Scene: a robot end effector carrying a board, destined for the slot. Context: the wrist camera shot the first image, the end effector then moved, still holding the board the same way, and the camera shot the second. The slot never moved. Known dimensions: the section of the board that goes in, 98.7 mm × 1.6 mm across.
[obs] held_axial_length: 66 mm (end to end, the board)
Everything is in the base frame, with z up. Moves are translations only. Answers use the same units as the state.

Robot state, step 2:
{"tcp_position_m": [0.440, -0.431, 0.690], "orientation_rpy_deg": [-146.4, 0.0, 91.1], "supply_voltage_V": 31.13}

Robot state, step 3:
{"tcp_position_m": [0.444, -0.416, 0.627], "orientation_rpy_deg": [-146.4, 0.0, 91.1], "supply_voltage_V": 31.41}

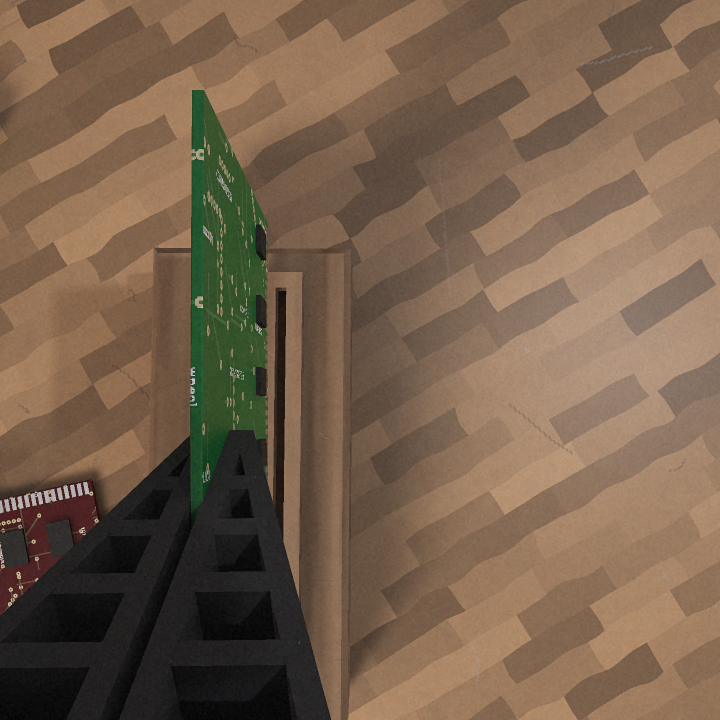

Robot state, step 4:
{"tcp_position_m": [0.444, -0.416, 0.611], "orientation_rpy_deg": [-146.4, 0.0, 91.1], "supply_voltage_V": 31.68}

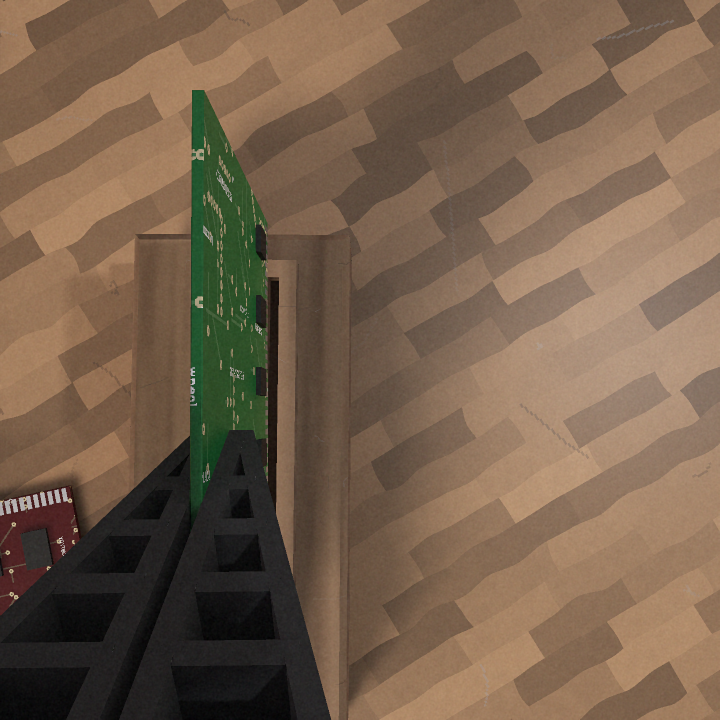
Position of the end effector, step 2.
[0.440, -0.431, 0.690]
